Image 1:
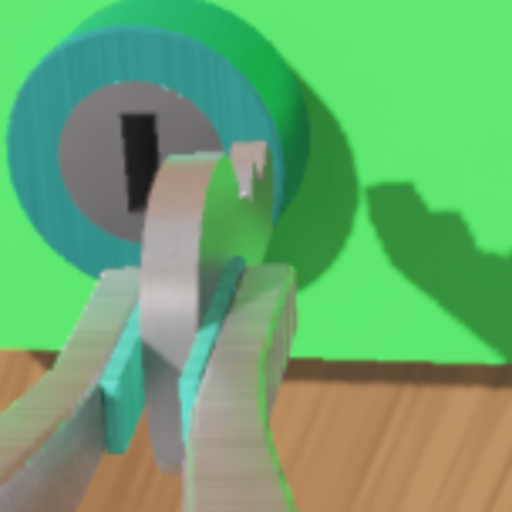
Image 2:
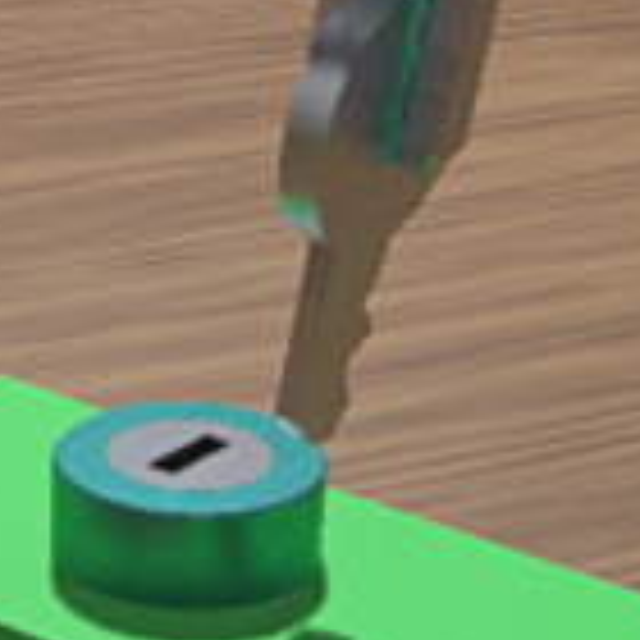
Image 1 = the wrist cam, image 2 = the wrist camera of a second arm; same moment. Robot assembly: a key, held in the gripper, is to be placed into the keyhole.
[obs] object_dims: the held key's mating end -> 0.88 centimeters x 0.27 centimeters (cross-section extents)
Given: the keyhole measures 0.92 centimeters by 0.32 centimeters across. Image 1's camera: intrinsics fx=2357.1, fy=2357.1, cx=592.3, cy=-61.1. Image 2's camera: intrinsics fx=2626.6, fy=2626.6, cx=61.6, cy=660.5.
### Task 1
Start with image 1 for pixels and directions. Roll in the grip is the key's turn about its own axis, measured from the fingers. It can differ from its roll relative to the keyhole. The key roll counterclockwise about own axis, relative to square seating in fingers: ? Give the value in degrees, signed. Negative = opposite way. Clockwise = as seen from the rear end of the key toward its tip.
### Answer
0
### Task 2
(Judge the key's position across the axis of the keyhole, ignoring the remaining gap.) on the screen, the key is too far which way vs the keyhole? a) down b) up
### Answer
b
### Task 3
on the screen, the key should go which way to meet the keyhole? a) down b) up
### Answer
a
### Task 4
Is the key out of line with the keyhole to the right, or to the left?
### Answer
right
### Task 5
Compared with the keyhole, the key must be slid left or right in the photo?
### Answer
Left
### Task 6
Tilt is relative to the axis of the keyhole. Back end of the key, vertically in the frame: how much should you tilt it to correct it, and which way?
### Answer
2°, down
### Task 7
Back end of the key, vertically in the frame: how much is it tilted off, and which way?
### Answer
2°, up
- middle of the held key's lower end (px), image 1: x=257, y=170
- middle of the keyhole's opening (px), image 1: x=142, y=163
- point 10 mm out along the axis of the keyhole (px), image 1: x=103, y=208
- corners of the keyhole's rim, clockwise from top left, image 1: x=119, y=112, x=155, y=112, x=164, y=214, x=129, y=213
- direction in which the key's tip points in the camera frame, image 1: [0.00, -0.25, 0.97]
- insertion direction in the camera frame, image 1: [0.13, -0.27, 0.95]
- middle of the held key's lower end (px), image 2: x=309, y=437
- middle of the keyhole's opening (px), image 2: x=189, y=454
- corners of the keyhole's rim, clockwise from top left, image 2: x=144, y=466, x=205, y=434, x=234, y=443, x=172, y=476
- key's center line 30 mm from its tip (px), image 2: x=380, y=108
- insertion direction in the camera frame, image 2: [-0.02, 0.87, 0.49]
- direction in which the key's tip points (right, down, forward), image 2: [-0.14, 0.83, 0.54]
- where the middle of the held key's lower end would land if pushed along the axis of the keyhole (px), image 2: x=305, y=486
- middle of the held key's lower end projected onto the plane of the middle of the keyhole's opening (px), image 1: x=271, y=149
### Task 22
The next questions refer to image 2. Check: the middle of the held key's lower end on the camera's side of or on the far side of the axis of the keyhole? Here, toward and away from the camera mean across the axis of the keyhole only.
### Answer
camera's side
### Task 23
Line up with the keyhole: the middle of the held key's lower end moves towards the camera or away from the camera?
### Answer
away
